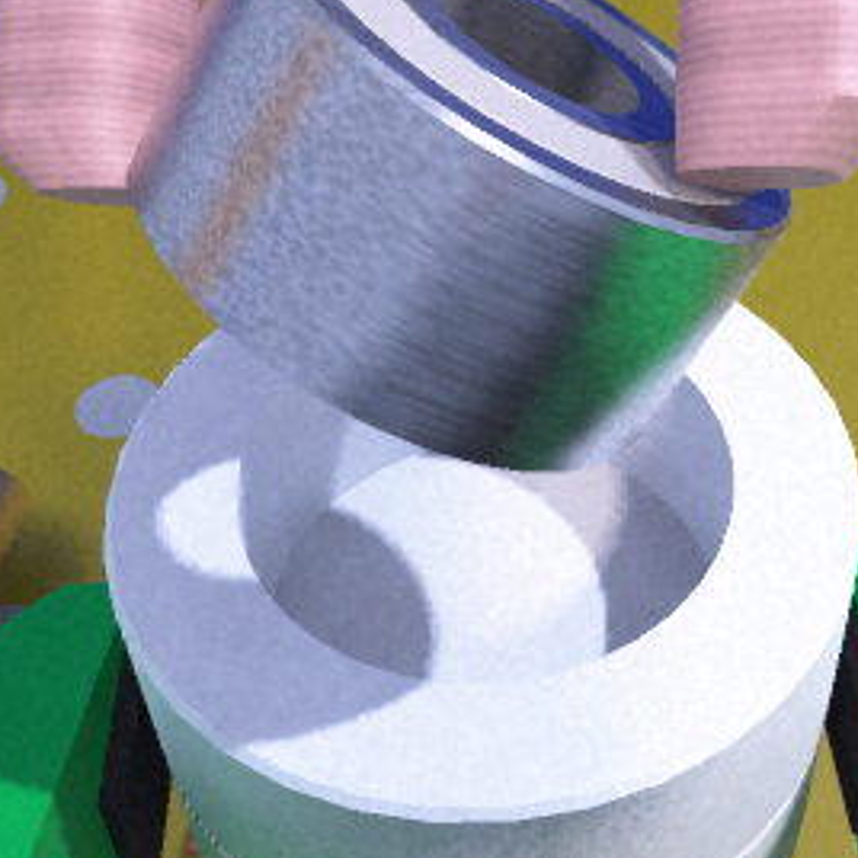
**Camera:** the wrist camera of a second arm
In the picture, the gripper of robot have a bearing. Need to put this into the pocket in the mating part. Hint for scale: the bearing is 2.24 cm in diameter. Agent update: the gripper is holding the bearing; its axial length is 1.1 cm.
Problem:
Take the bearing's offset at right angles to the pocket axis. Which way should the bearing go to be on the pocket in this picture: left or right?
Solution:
right

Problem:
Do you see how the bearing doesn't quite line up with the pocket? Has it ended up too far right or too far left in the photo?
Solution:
It's ended up too far left.

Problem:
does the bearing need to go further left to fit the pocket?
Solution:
no

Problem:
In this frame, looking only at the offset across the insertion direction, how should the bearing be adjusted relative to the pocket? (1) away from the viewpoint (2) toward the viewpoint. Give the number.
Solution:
1

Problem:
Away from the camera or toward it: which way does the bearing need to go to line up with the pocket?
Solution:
away

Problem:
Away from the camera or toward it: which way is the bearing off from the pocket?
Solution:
toward

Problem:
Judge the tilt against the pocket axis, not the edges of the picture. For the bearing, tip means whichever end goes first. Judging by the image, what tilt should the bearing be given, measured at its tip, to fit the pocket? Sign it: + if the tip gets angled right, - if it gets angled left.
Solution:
31°

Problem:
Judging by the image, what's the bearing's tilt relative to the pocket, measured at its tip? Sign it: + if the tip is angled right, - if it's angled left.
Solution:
-31°

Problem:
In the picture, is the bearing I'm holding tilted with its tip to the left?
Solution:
Yes

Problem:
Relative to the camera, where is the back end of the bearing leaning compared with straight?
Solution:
Away from the camera

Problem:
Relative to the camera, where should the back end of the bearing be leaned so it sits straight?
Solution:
Toward the camera
